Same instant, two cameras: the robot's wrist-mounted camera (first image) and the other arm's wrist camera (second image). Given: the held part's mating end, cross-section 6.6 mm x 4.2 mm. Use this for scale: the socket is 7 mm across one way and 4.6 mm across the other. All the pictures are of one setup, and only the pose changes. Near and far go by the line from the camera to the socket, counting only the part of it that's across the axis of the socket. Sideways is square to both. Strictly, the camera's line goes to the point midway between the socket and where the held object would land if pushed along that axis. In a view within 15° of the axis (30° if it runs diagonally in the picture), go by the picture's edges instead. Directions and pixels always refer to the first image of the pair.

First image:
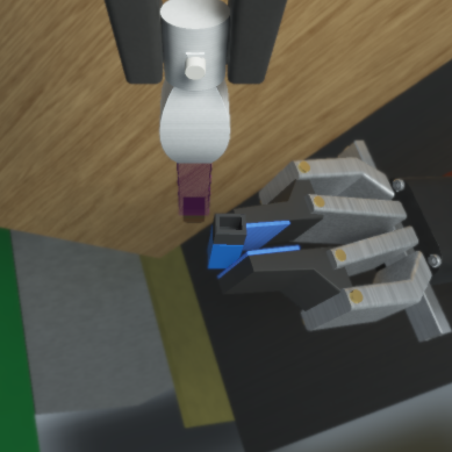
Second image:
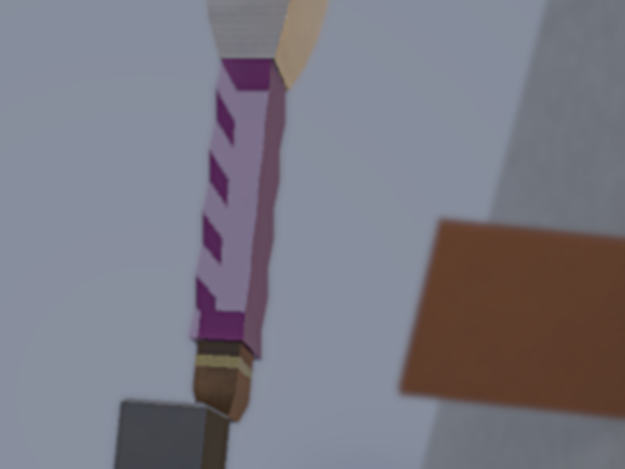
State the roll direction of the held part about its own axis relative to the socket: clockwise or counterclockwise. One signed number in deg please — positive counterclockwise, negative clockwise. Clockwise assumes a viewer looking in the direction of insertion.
-1
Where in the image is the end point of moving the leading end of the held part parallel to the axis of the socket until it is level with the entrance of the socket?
[193, 219]
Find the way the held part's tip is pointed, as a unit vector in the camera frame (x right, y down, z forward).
[0.00, 0.51, 0.86]

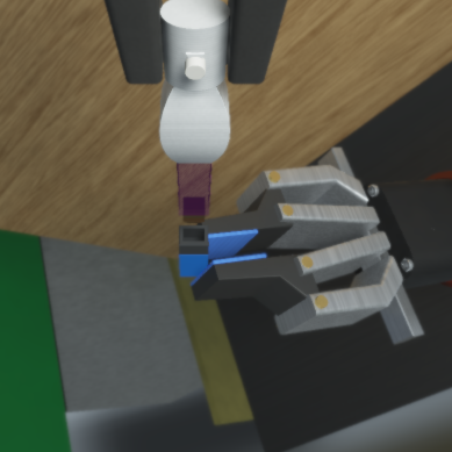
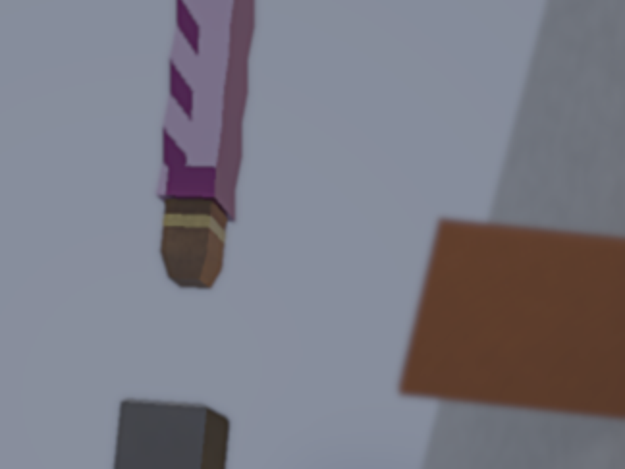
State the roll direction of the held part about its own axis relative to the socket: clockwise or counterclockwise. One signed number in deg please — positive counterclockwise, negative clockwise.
0
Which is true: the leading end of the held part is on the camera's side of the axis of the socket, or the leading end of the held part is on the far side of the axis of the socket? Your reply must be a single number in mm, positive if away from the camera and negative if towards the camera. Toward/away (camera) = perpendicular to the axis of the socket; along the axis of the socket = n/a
0
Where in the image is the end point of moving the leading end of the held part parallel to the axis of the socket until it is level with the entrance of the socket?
[193, 234]
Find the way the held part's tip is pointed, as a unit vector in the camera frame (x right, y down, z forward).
[0.00, 0.51, 0.86]

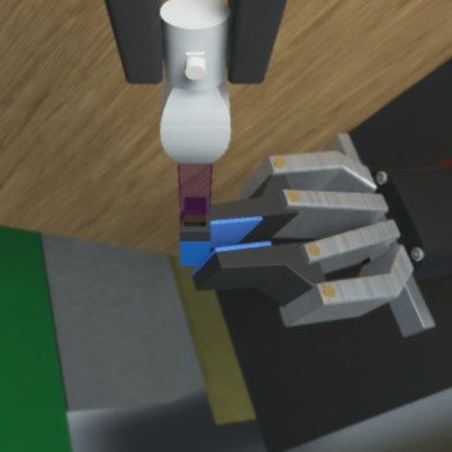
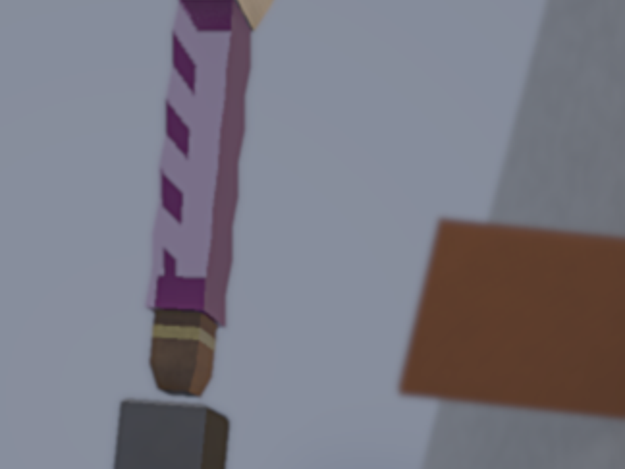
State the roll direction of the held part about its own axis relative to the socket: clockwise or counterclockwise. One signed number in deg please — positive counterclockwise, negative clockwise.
0
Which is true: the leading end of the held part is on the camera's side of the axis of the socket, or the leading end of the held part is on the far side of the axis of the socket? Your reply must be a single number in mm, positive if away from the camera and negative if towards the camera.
0
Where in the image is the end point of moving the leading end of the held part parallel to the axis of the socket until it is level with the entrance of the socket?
[195, 220]
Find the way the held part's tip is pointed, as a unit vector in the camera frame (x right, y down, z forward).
[0.01, 0.50, 0.86]

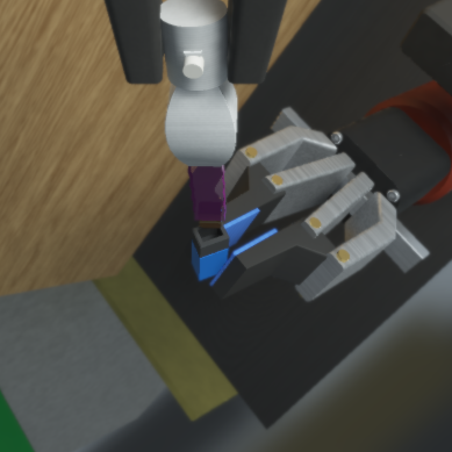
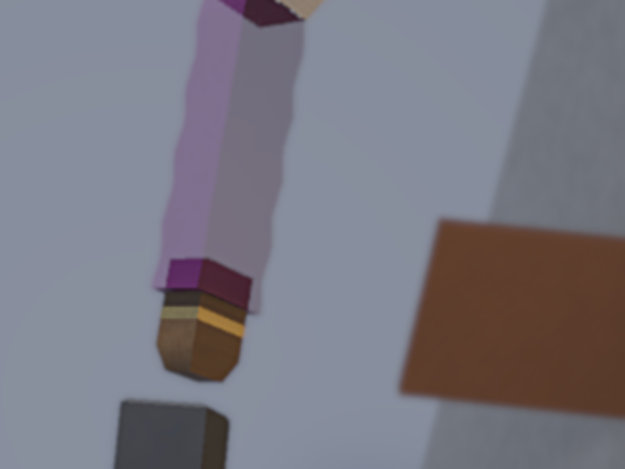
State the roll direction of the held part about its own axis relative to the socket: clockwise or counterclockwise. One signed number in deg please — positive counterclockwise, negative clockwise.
-26
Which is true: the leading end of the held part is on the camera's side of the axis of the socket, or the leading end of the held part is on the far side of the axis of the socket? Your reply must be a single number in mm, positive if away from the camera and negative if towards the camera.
2
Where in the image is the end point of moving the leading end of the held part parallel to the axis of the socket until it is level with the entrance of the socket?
[211, 228]
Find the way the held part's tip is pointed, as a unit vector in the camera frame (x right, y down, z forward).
[0.07, 0.53, 0.84]

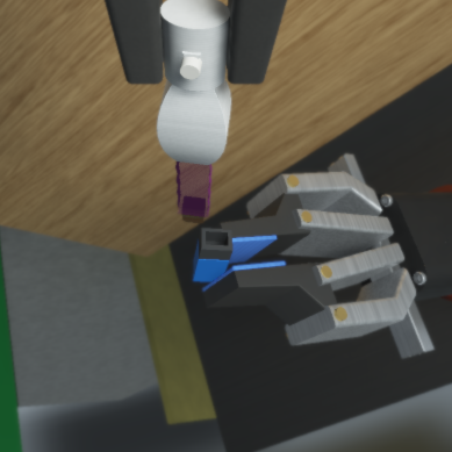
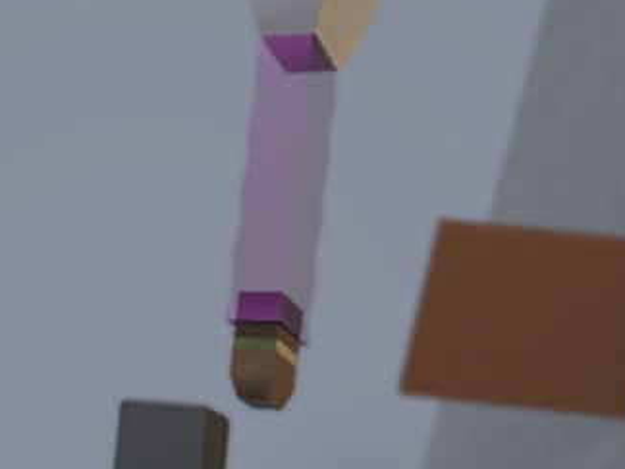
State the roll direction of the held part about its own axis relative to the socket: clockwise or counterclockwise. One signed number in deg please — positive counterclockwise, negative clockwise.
-8
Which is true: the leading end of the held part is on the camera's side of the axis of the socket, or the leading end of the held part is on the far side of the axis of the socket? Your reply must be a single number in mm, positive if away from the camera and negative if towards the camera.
4
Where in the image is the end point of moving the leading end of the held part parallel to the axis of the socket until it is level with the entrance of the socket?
[193, 221]
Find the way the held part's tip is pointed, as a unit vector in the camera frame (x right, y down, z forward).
[0.00, 0.51, 0.86]

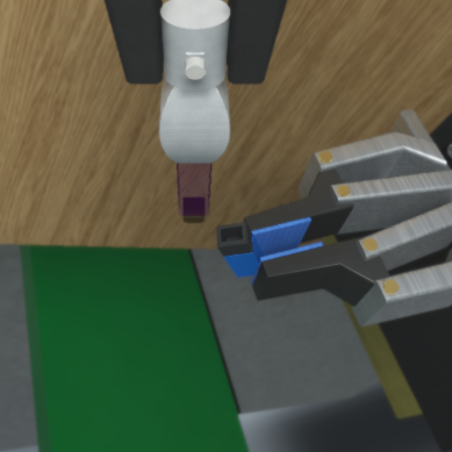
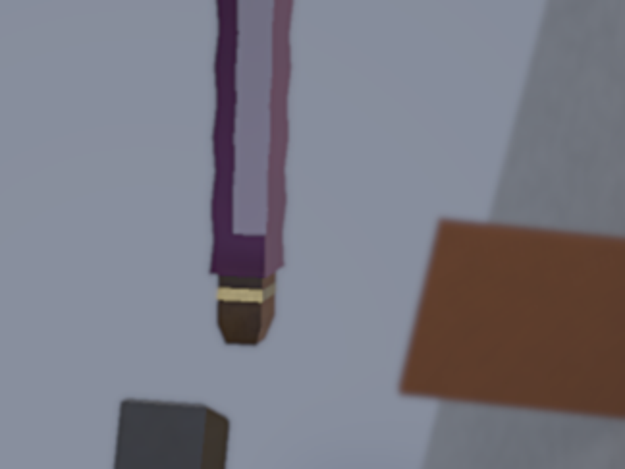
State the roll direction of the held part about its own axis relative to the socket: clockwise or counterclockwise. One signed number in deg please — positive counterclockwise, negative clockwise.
0
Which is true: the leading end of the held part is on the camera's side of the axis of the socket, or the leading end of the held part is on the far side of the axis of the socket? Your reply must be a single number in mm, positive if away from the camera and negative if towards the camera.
8
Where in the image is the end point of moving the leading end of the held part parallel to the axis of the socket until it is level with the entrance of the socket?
[201, 229]
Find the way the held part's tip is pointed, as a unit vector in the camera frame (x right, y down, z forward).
[0.00, 0.51, 0.86]
